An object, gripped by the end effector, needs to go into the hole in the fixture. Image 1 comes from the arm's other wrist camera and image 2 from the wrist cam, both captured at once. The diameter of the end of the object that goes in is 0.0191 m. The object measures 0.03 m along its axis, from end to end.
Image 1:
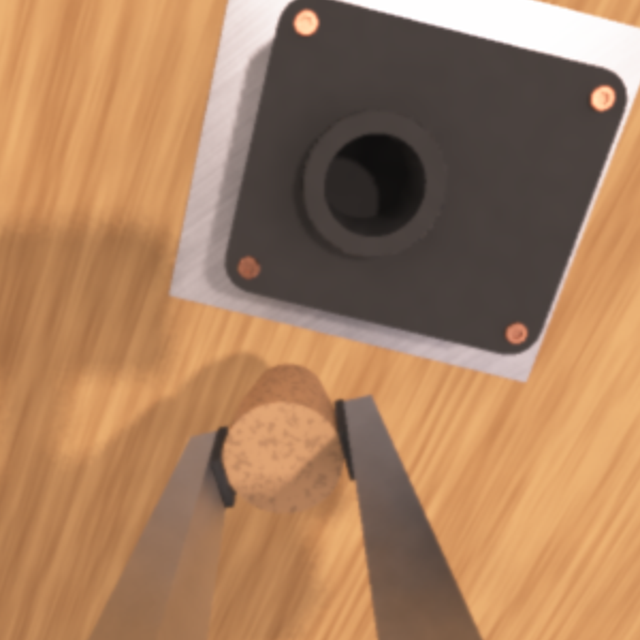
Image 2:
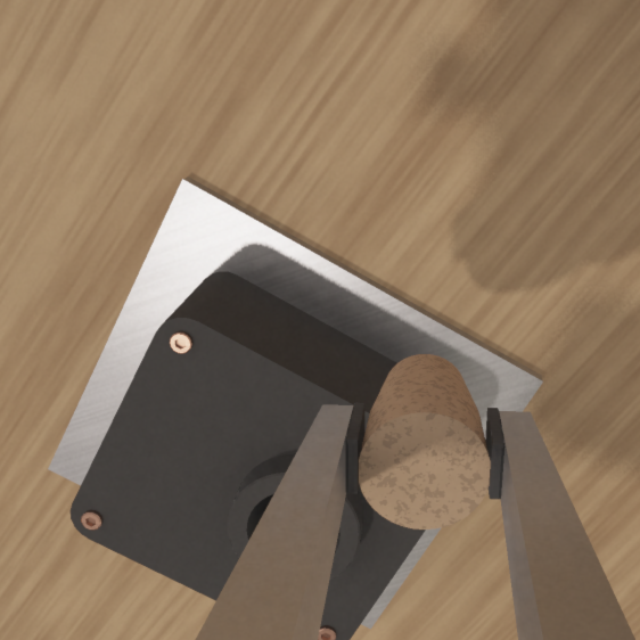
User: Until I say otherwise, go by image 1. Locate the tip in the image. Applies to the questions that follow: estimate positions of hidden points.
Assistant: x=288, y=398

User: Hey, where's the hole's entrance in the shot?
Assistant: x=374, y=186

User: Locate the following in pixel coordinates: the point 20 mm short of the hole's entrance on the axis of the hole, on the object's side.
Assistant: x=385, y=196

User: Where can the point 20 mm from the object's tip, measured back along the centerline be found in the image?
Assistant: x=285, y=436

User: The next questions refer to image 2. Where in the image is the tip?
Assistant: x=424, y=391

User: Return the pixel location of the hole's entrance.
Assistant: x=293, y=532

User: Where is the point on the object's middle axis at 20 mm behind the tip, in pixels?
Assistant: x=424, y=442

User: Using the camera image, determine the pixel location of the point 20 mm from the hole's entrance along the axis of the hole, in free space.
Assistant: x=276, y=591

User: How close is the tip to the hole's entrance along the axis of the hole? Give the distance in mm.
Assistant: 7.0 mm

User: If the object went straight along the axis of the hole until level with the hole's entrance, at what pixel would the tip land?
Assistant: x=425, y=377

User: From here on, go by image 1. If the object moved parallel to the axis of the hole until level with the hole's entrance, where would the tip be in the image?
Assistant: x=289, y=387

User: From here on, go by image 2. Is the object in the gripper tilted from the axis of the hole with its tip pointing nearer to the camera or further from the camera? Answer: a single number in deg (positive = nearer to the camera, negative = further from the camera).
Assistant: 0.9

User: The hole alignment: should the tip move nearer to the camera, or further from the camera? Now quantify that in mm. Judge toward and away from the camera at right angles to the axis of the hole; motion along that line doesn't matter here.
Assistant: Further, 39.8 mm

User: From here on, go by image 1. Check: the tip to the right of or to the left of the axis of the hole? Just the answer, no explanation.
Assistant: Left

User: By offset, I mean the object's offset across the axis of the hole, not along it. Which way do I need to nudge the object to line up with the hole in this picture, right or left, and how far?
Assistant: Right, 15.9 mm
